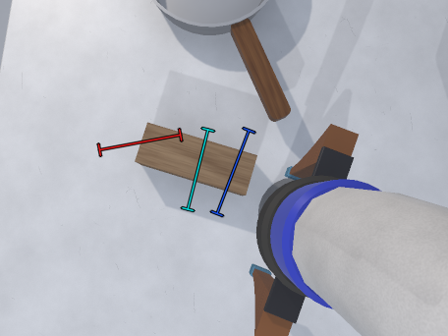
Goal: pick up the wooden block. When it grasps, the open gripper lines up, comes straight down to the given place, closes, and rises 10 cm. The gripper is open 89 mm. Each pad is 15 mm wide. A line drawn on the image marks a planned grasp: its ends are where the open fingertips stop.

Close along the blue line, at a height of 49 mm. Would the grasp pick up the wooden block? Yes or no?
No
